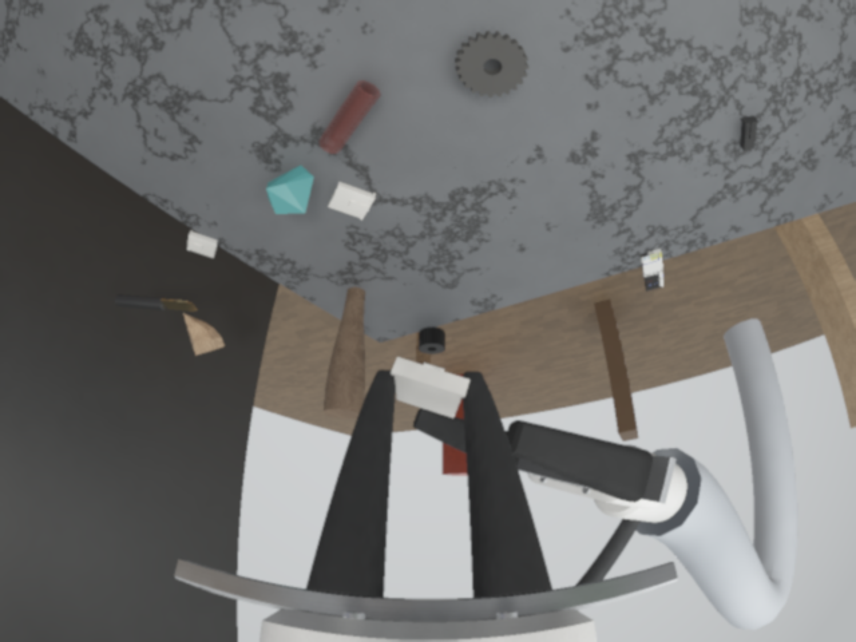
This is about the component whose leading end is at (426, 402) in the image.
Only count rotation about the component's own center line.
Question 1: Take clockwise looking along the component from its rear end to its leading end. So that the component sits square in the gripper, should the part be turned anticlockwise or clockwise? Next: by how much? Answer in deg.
Anticlockwise, 18°
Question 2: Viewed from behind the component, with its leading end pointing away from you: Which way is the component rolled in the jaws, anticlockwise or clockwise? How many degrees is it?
Clockwise, 18°
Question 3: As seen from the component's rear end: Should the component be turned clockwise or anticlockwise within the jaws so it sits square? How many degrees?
Anticlockwise, 18°
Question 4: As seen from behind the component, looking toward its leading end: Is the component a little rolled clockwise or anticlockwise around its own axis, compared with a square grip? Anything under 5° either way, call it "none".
Clockwise
